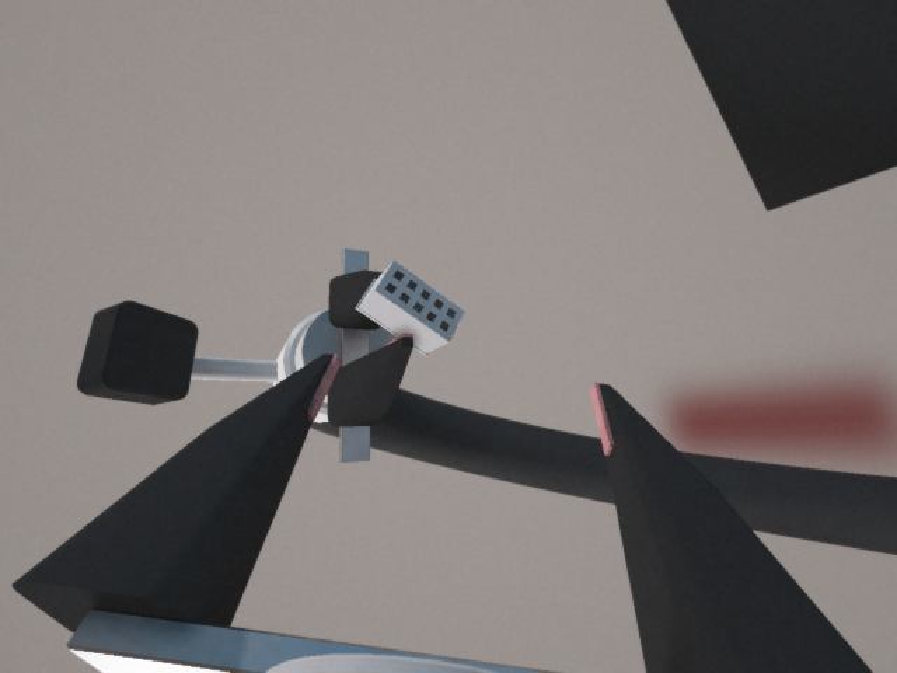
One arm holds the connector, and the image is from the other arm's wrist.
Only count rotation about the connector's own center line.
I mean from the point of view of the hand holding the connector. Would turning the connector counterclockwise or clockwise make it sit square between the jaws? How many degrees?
31° clockwise
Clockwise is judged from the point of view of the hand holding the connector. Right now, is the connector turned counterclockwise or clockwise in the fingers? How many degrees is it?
31° counterclockwise
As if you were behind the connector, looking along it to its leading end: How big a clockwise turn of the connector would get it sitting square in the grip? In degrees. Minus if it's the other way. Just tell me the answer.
31
